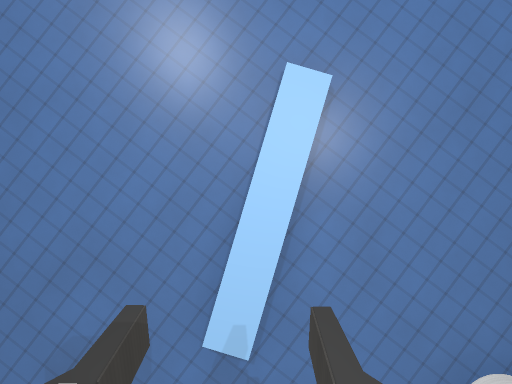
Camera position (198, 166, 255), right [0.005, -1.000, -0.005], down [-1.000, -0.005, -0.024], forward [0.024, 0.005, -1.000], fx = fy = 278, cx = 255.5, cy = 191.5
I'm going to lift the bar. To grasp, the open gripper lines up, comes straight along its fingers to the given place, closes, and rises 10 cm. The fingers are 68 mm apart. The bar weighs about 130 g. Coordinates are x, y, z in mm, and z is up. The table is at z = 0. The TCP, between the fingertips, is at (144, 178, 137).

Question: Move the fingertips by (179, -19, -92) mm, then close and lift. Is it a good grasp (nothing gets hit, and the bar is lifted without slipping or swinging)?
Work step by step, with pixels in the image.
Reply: Open fingertips: (222, 36) and (311, 36)
Their height above the table: 44 mm
Way in: clear.
Between the pads: nothing. They close 108 mm to the side of it.
Answer: No.

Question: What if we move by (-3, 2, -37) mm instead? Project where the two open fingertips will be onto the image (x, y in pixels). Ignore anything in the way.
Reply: (170, 301) and (293, 302)

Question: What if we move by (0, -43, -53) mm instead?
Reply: (252, 286) and (363, 287)
